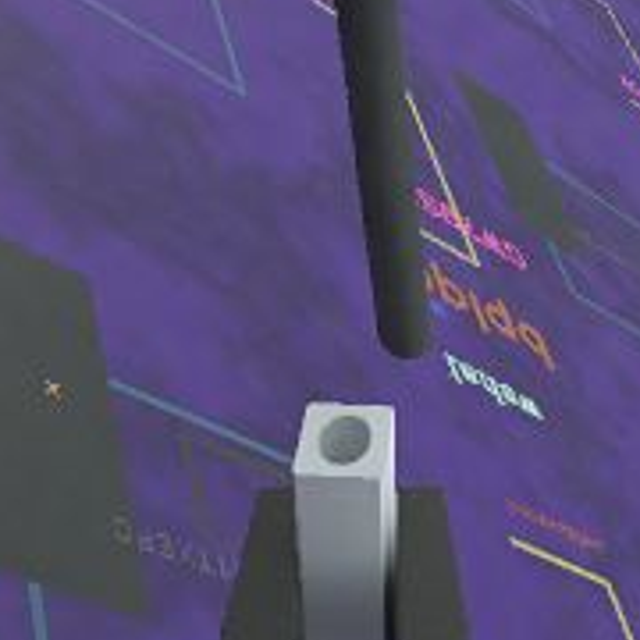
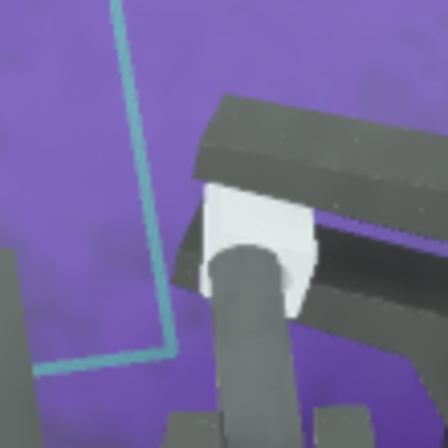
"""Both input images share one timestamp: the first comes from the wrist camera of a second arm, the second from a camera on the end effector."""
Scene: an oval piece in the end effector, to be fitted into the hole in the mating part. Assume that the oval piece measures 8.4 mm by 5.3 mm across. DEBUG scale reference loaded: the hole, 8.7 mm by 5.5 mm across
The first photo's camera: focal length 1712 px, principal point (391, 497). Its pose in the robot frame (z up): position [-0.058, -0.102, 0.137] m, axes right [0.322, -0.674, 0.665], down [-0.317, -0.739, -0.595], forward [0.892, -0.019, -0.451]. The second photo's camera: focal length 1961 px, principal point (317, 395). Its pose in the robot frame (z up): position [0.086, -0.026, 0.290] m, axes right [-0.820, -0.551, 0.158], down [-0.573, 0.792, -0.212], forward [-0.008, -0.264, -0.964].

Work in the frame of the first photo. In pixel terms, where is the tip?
(404, 334)

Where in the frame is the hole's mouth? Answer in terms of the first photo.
(344, 439)

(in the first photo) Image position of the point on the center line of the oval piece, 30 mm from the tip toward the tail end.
(372, 62)

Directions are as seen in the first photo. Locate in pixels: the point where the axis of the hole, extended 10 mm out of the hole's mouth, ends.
(341, 357)

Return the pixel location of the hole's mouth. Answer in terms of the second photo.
(258, 275)

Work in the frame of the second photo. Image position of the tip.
(243, 263)

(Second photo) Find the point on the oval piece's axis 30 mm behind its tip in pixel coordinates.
(259, 413)

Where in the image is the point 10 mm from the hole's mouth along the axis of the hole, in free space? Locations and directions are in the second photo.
(259, 313)

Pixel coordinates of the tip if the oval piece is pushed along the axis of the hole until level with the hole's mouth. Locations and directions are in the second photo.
(243, 225)

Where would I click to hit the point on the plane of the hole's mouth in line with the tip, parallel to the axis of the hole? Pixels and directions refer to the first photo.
(405, 420)

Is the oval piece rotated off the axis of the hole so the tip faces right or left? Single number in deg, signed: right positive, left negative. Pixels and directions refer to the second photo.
-3

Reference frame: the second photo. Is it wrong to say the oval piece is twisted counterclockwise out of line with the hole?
No

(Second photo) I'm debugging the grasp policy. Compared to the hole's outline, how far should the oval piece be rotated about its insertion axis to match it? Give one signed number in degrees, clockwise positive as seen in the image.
19°

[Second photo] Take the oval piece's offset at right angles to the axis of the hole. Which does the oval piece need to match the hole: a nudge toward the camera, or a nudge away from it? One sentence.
It needs a nudge away from the camera.

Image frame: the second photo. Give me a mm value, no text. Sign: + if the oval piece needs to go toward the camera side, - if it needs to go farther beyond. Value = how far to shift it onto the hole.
-6.8

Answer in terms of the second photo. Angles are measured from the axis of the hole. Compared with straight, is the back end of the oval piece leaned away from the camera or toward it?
Away from the camera

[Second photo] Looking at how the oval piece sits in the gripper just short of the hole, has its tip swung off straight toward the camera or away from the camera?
Its tip has swung 6° toward the camera.

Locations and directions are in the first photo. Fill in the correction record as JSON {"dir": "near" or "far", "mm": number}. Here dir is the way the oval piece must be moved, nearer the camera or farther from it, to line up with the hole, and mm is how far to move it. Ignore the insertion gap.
{"dir": "near", "mm": 3.0}

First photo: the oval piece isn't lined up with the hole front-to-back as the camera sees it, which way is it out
back, away from the camera
